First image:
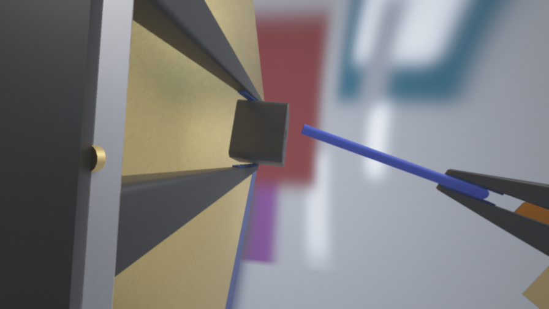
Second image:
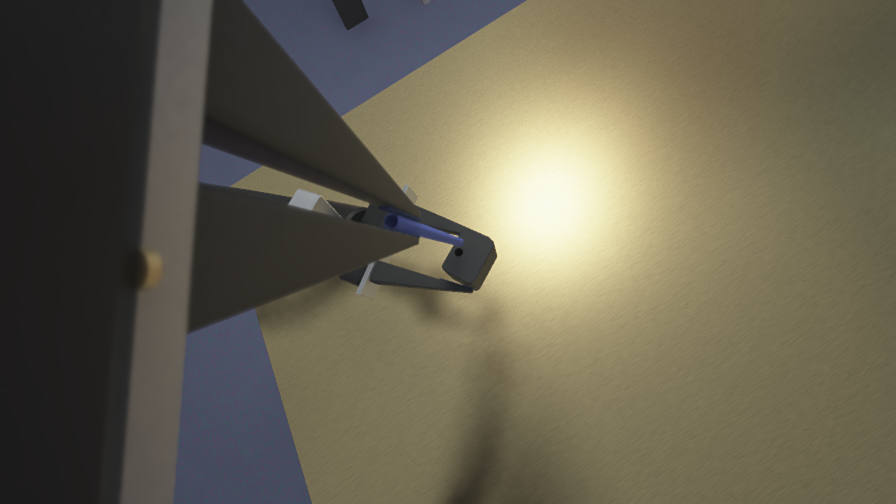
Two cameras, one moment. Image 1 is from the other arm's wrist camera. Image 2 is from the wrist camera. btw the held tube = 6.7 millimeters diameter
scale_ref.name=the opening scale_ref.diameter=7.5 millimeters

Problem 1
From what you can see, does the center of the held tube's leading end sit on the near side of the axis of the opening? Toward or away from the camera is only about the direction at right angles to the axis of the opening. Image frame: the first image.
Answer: no

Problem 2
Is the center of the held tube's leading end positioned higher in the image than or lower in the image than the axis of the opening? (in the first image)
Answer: higher

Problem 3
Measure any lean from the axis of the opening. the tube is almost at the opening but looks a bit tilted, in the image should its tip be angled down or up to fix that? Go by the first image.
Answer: its tip should be angled down.

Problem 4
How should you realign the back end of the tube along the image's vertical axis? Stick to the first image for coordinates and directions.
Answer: Tilt it up
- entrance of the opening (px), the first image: (285, 135)
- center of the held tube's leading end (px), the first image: (302, 128)
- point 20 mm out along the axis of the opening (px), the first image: (315, 138)
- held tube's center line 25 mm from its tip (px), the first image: (338, 141)
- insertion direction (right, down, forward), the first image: [-0.99, -0.10, 0.11]
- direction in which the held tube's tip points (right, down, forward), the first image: [-0.94, -0.35, 0.06]
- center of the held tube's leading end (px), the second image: (459, 242)
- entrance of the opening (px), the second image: (458, 252)
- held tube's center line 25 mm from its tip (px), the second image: (451, 239)
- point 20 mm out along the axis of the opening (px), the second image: (453, 244)
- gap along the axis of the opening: 10.8 mm
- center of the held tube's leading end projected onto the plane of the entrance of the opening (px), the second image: (462, 246)
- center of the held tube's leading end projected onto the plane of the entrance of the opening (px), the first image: (286, 127)

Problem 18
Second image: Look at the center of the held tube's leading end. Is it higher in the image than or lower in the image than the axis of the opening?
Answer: higher

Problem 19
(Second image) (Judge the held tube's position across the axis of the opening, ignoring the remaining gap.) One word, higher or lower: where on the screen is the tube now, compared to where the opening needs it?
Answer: higher
